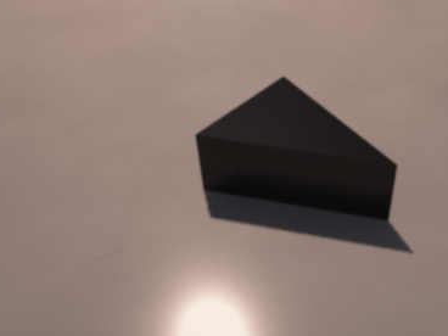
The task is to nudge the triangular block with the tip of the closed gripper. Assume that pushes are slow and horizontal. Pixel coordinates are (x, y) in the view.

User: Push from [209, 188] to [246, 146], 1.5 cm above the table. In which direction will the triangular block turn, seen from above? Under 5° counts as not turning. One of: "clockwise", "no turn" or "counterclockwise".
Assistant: clockwise
